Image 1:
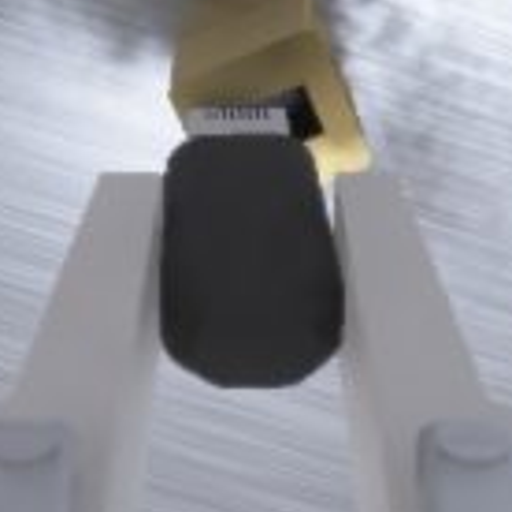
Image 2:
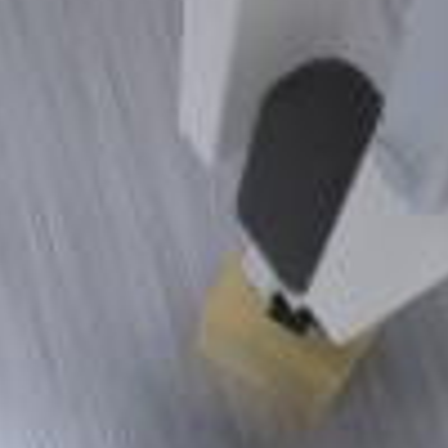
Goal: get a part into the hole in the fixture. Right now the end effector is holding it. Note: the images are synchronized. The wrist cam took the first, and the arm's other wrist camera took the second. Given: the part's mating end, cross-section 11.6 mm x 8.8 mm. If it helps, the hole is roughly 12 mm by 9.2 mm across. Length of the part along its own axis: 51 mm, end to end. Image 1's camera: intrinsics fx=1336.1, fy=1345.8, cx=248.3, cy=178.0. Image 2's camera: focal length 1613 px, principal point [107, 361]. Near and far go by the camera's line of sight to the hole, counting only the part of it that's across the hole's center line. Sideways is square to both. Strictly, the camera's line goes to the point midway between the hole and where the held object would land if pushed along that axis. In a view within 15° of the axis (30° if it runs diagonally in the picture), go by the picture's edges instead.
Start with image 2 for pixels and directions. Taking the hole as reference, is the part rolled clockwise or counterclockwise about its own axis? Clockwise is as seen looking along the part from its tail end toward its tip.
Clockwise
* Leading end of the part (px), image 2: [289, 259]
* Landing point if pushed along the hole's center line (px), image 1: [236, 128]
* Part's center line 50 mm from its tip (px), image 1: [255, 343]
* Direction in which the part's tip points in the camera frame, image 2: [0.00, 0.19, 0.98]
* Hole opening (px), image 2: [307, 290]

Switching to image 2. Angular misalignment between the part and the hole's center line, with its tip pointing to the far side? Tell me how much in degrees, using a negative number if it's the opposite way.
+2

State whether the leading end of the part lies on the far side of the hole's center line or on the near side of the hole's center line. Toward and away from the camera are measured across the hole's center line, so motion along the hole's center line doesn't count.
Far side

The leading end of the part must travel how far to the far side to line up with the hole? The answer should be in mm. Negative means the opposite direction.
-2.2
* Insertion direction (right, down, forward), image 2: [0.00, 0.23, 0.97]
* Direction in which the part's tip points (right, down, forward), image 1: [-0.04, -0.39, 0.92]
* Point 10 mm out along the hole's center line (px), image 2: [317, 267]
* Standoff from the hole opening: 2.0 mm
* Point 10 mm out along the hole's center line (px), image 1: [271, 156]

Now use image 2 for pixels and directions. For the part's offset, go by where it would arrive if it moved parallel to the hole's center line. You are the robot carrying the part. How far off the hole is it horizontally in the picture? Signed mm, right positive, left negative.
-3.5 mm

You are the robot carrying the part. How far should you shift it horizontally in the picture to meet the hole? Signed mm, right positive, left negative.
+3.5 mm
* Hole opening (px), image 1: [269, 127]
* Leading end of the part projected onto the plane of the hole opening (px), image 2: [288, 264]

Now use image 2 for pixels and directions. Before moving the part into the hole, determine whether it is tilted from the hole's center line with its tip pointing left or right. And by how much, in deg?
Left, 1°
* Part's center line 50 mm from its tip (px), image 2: [347, 124]
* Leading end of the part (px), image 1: [236, 133]

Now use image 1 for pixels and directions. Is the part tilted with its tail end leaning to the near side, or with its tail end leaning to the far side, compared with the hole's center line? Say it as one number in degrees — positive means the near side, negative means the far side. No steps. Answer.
-1

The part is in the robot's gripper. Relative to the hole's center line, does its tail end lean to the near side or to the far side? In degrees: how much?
Far side, 1°

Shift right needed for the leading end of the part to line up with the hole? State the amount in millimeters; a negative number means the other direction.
+4.1

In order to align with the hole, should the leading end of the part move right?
Yes
